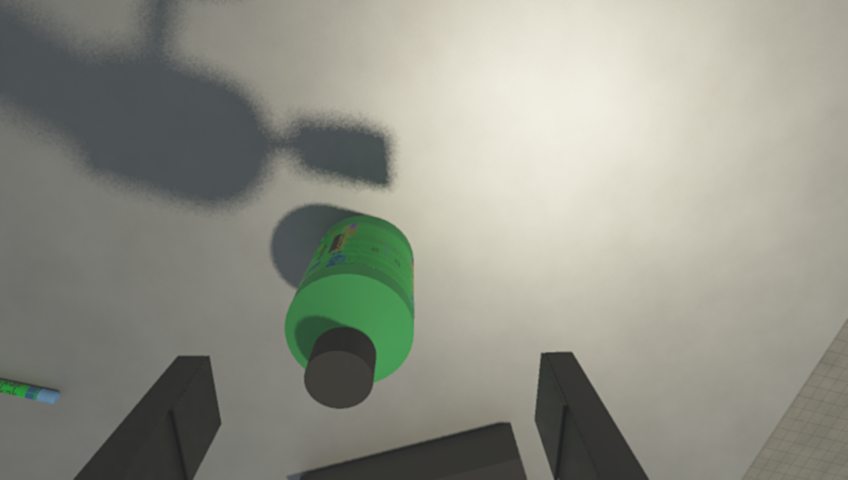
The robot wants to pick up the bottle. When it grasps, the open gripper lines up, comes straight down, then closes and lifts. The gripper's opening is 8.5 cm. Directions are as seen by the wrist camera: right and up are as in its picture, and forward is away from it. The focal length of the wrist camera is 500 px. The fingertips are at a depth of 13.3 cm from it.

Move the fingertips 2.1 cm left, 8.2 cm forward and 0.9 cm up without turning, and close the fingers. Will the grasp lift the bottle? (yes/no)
no

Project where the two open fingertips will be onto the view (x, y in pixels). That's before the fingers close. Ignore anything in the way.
(248, 311) and (446, 309)

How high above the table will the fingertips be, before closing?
10.0 cm

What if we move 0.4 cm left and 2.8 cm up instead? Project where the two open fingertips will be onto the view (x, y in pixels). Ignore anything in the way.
(202, 285) and (523, 282)

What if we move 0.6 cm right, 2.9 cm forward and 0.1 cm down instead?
(271, 367) and (534, 364)
